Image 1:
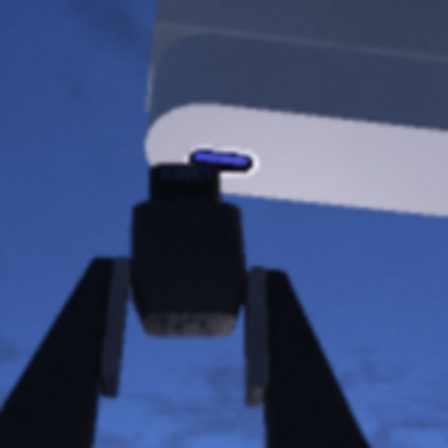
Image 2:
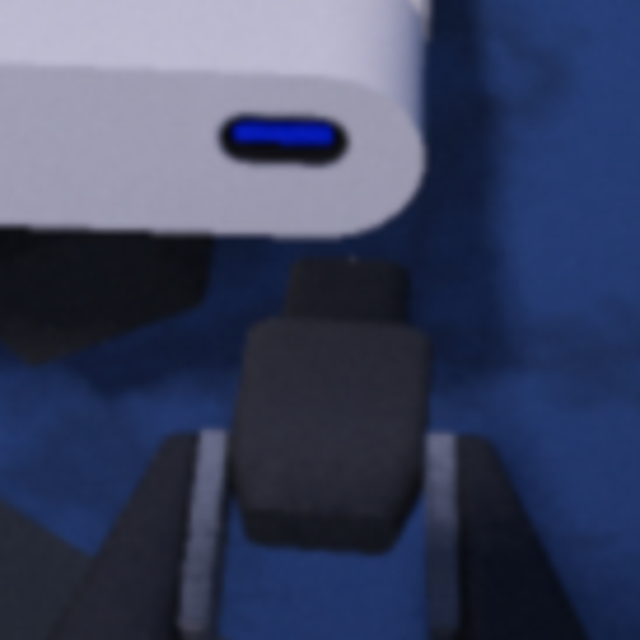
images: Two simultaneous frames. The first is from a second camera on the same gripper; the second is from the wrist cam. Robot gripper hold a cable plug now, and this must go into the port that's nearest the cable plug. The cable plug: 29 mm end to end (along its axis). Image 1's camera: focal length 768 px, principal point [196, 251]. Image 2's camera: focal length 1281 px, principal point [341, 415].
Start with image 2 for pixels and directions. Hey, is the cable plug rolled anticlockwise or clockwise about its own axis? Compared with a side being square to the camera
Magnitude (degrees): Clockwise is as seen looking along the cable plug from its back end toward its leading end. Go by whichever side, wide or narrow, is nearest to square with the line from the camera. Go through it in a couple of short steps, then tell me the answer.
Across its leading end, its midline runs from [290, 272] to [411, 279]
Square to the camera, that would run from [290, 267] to [411, 283]
So it's rolled about 6° anticlockwise
Answer: anticlockwise, 6°

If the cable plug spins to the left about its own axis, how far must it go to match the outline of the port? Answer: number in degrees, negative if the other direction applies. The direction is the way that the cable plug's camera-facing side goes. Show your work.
Across its leading end, its midline runs from [290, 272] to [411, 279]
Matched to the port, that would run from [290, 270] to [411, 281]
So it's rolled about 3° to the left
Answer: -3

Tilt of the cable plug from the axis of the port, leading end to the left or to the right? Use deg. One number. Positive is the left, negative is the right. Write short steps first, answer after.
Leading end at [350, 275]
20 mm back along its center line: [329, 442]
If it were straight, that would be at [344, 442]
The difference has a component of 15.0 px to the left
At about 11.32 px/mm, that's 15.0 / 11.32 = 1.3 mm
Its back end leans asin(1.3 / 20) = 4° that way, so its leading end points to the right
Answer: -4

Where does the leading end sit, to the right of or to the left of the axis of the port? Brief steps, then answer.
Leading end at [350, 275], port at [282, 140]
Gap along the axis ≈ 10.8 mm
Pushed straight in, it lands at [353, 197]
Its miss has a component of 74.0 px to the right
Scale that way ≈ 9.97 px/mm
Offset = 74.0 / 9.97 = 7.4 mm
Answer: right

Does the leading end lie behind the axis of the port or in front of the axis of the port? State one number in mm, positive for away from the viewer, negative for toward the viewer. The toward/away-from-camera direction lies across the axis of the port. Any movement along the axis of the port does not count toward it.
7.0

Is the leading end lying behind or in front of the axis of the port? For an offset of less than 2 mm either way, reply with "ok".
behind

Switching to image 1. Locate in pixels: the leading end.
[184, 173]

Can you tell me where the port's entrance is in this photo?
[221, 161]

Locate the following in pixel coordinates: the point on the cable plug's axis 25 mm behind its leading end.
[188, 300]

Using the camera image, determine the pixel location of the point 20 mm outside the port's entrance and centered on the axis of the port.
[220, 248]

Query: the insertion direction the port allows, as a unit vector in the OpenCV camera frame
[0.03, -0.79, 0.61]

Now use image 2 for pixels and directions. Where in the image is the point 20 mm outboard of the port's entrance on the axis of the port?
[269, 292]

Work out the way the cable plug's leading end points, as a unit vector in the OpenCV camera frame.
[0.10, -0.80, 0.59]

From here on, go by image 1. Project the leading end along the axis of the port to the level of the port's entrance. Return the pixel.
[186, 127]
